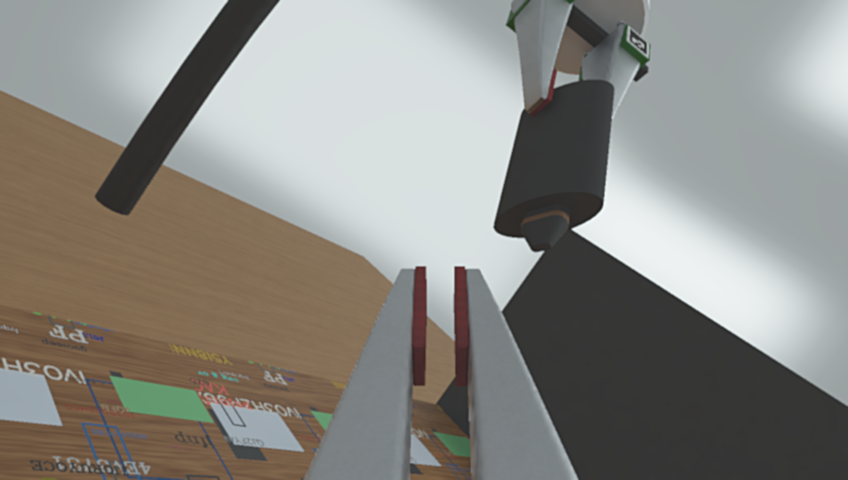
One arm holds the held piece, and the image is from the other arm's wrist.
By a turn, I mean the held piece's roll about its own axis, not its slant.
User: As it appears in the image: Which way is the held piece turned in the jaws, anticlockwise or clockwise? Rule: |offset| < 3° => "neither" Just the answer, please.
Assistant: Clockwise
